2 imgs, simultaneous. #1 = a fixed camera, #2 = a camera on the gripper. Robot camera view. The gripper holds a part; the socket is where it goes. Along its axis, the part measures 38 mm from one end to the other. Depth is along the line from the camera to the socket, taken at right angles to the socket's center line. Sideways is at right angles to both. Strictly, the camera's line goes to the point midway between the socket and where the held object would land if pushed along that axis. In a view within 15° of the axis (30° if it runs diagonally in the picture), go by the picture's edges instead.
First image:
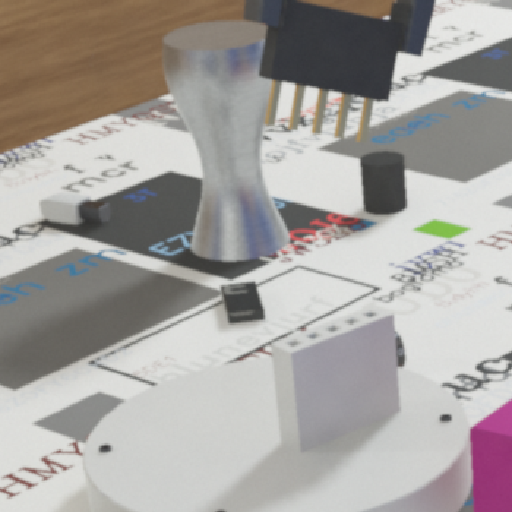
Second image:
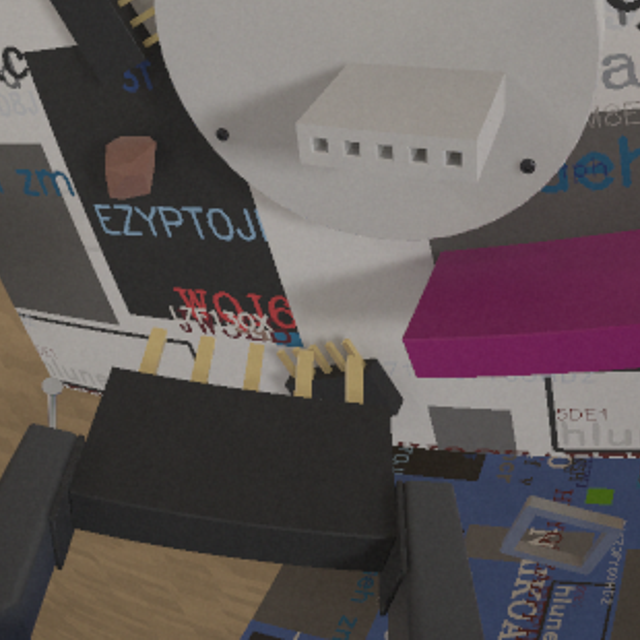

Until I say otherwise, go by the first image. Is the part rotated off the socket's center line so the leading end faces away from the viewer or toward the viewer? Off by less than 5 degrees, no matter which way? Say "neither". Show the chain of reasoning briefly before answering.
If it were straight, the part would be seen about 72° from end-on
It's seen about 87° from end-on
Its rear end leans 87 - 72 = 15° away from the viewer, so its leading end points toward the viewer
Answer: toward

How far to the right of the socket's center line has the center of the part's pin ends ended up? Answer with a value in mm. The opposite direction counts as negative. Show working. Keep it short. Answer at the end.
Leading end at [315, 133], socket at [332, 328]
Gap along the axis ≈ 65.8 mm
Pushed straight in, it lands at [333, 328]
Its miss has a component of 0.3 px to the right
Scale that way ≈ 3.05 px/mm
Offset = 0.3 / 3.05 = 0.1 mm
Answer: 0.1

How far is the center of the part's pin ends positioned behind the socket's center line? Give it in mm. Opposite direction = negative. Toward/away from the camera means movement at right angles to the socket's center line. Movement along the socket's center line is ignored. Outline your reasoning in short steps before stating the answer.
The first image: leading end at [315, 133], socket at [332, 328]
The second image: leading end at [256, 348], socket at [384, 153]
Let g be the gap along the axis, d the offset away from the first image's camera, and s the offset to the right in the first image
s ≈ 0.1 mm
In the first image it looks 60.4 mm out along the axis: 0.92 g + 0.39 d = 60.4
In the second image it looks 38.2 mm out along the axis: 0.58 g - 0.81 d + 0.08 s = 38.2
Solving: g = 65.7 mm, d = -0.1 mm
Answer: -0.1

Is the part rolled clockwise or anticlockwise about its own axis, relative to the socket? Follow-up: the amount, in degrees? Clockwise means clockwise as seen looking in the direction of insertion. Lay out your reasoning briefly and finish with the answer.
Across its leading end, its midline runs from [265, 124] to [364, 142]
Matched to the socket, that would run from [272, 126] to [357, 140]
So it's rolled about 13° clockwise
Answer: 13 degrees clockwise
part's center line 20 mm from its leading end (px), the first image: [327, 69]
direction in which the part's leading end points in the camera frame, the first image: [-0.21, 0.95, 0.25]
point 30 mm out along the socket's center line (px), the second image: [336, 227]
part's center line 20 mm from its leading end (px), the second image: [243, 439]
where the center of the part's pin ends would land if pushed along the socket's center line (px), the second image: [384, 153]

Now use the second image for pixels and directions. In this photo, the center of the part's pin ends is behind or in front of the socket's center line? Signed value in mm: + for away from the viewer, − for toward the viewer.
0.2
